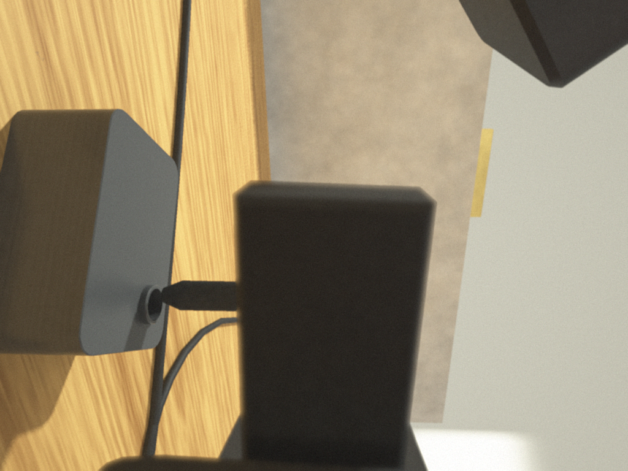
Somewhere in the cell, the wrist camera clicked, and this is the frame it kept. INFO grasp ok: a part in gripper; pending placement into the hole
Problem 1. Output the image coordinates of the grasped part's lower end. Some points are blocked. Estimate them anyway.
[163, 294]
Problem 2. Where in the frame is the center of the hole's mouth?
[155, 304]
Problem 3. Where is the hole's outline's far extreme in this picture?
[162, 304]
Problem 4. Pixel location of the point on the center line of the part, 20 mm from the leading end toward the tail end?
[217, 295]
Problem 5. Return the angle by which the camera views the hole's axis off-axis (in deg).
65°
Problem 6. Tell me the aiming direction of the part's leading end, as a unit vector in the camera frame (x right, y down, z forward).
[-1.00, -0.02, 0.01]
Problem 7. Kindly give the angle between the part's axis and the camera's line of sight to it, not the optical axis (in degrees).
68°
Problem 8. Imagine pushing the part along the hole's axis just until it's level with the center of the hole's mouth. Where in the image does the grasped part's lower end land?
[156, 294]
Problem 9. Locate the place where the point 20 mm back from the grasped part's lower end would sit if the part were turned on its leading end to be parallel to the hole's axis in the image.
[216, 295]
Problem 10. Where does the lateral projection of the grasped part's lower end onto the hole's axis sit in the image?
[162, 304]
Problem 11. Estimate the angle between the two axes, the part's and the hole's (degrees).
3°
